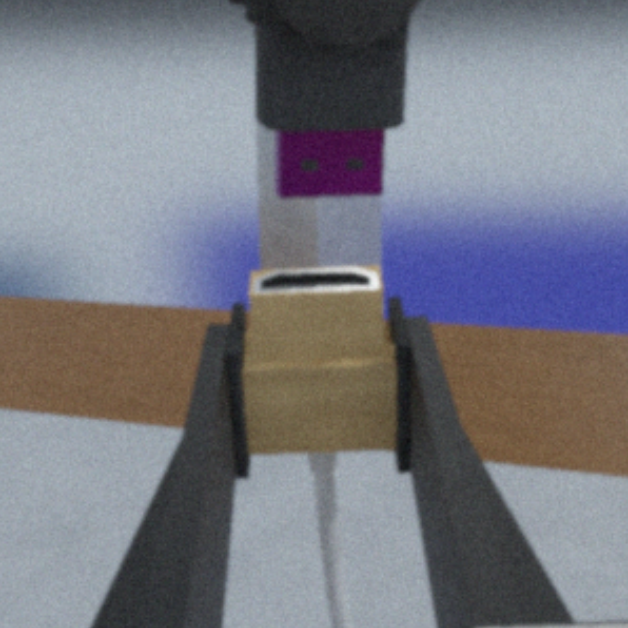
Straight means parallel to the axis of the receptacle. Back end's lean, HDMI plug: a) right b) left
a

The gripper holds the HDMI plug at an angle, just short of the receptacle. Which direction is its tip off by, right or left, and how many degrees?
Left, 3 degrees

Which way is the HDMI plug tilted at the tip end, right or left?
Left

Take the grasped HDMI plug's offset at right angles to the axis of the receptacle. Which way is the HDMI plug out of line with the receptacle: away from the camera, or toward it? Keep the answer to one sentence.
It is out of line away from the camera.

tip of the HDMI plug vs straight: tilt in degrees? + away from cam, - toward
-8°

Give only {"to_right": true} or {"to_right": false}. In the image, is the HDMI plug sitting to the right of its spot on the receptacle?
{"to_right": true}
